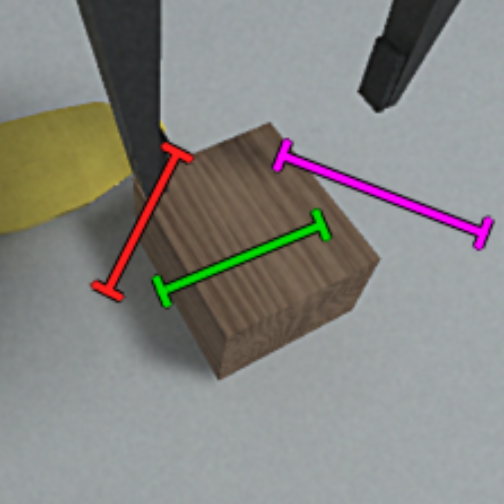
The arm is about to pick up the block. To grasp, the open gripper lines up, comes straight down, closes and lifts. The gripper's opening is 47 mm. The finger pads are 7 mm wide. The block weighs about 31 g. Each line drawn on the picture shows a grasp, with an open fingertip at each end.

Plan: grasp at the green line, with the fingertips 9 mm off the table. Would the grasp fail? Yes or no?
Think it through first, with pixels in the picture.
Open fingertips: (161, 291) and (321, 224)
Way in: clear.
The fingers overlap it by 19 mm from their tips.
Width at the pads: 40 mm
Once gripped, the pads press on it head-on.
Weight: about 31 g
Center of mass: (245, 245), 1 mm horizontally from the middle of where it's gripped
The pads can hold that.
Answer: No
